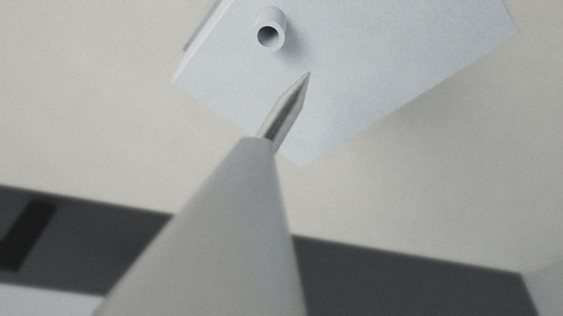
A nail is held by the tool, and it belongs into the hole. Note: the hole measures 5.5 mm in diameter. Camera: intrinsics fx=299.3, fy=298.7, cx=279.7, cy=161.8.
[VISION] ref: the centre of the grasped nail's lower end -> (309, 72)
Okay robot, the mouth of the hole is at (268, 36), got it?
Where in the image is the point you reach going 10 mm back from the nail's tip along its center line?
(285, 112)

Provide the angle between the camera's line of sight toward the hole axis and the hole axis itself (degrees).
27.5

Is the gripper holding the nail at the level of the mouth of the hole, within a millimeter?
no

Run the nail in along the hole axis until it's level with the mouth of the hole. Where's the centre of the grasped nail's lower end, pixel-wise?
(309, 32)

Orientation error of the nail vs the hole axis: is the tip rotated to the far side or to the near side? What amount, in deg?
25.1 degrees to the near side

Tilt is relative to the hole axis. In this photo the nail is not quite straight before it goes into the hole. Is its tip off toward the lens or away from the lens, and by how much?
Toward the lens, 25.1°

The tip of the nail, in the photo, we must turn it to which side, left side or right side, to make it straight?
left

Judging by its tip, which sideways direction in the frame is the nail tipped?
Right

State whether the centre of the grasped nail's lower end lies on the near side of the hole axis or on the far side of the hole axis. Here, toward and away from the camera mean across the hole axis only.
near side

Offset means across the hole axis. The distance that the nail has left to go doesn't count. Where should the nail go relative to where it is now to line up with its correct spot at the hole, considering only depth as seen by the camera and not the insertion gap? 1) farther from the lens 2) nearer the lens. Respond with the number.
1

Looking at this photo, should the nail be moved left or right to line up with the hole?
It should be moved left.

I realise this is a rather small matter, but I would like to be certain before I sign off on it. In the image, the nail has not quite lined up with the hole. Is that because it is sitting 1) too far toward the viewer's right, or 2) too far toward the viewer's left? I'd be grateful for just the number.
1
